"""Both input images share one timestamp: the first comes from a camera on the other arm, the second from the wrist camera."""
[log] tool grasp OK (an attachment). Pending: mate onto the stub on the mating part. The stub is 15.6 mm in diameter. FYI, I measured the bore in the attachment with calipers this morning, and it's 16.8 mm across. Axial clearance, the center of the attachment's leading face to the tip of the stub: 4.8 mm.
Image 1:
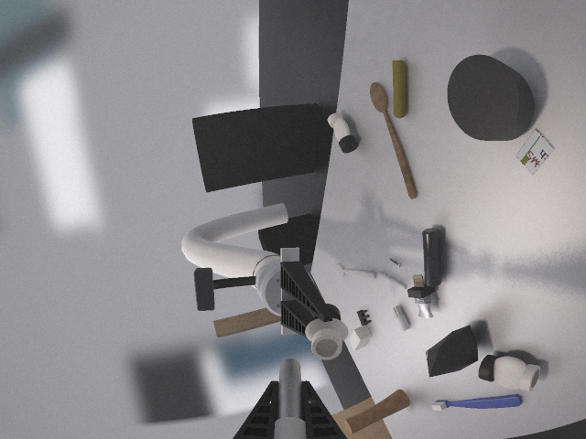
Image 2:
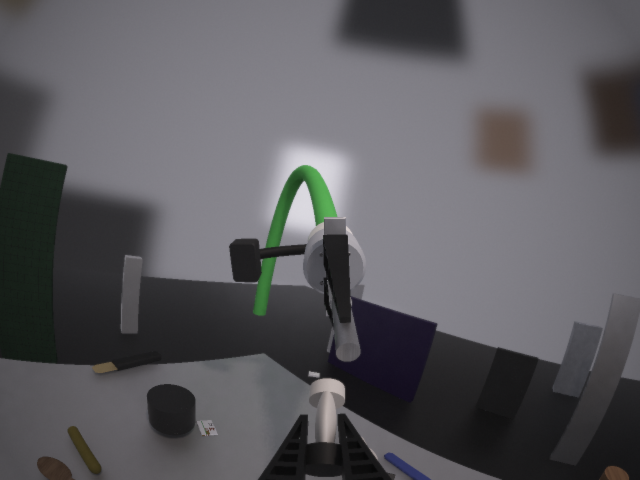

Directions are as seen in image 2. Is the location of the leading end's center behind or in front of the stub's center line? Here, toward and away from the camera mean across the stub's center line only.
behind
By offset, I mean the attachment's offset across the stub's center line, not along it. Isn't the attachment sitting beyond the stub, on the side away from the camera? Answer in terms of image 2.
Yes
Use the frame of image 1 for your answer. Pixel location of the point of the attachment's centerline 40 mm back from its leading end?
(327, 324)
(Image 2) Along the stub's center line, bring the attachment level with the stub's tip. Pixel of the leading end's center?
(327, 383)
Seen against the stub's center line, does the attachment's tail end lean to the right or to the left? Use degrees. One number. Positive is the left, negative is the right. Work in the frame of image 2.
+4
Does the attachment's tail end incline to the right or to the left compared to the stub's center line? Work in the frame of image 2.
left
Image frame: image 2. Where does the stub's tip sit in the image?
(348, 352)
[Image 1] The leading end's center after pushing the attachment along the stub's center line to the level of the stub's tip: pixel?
(327, 351)
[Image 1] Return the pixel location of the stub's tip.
(290, 366)
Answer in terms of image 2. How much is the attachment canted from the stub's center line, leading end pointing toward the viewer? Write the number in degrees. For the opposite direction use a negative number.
+8
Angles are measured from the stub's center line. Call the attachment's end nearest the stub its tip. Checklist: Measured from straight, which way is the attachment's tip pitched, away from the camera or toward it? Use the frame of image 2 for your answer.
The tip is pitched 8° toward the camera.
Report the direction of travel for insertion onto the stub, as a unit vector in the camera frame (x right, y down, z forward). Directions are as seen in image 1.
[0.00, 0.00, -1.00]
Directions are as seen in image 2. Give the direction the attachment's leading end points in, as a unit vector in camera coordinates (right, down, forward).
[0.06, -0.40, 0.91]
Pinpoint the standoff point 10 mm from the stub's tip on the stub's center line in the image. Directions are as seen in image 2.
(349, 362)
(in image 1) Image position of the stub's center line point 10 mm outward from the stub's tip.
(290, 360)
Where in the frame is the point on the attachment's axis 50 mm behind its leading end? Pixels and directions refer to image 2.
(324, 455)
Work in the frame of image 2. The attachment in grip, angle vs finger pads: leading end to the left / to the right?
right
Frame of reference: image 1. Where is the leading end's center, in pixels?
(326, 348)
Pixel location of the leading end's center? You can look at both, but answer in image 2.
(327, 388)
